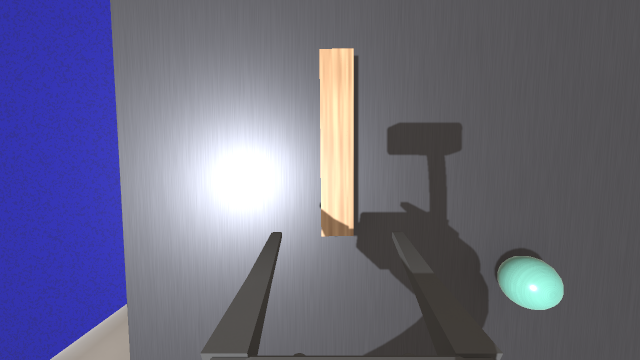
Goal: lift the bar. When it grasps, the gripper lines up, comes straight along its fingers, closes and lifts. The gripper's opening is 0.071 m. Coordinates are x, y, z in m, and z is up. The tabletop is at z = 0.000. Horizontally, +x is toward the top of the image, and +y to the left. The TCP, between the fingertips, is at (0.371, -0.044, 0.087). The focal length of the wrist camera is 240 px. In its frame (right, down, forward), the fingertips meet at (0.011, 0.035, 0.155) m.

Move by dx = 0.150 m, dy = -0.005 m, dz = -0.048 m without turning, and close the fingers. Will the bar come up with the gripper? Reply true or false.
false

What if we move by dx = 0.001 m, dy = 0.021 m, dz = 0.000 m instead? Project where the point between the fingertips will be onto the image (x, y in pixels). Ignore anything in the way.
(304, 233)

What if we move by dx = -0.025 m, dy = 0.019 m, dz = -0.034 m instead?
(310, 252)

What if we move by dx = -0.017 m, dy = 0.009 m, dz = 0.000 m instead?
(322, 259)

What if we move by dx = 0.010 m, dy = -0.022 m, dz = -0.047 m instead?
(359, 205)
